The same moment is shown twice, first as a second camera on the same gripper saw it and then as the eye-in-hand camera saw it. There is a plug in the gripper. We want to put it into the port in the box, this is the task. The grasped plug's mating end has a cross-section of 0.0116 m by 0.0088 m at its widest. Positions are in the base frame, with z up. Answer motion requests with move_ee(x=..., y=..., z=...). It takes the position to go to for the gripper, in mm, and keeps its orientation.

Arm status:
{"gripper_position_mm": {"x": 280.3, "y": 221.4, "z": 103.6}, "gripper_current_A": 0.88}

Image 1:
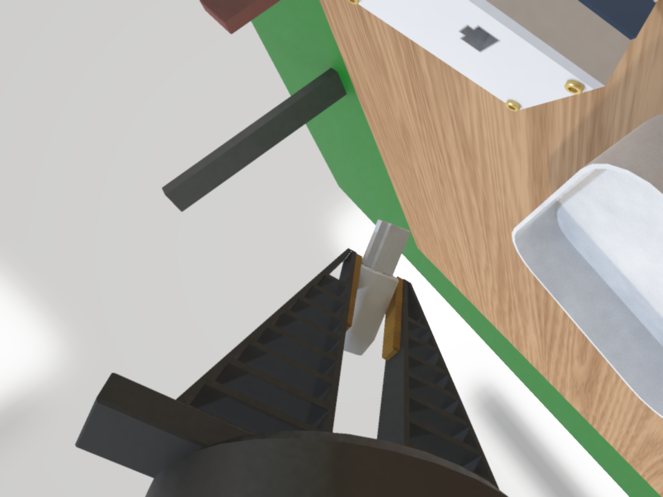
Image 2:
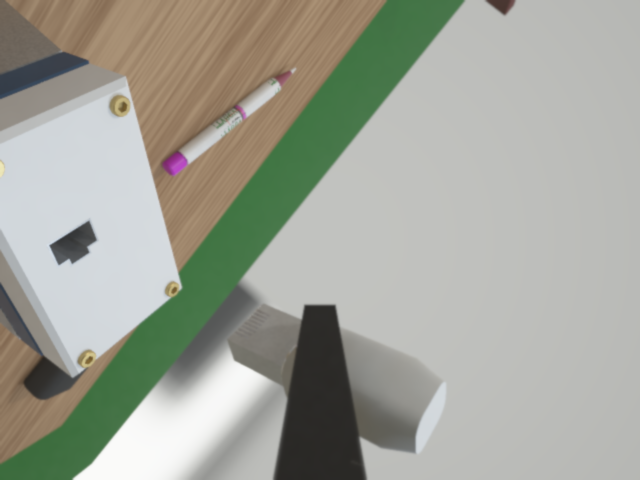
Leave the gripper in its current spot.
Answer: move_ee(x=280.3, y=221.4, z=103.6)
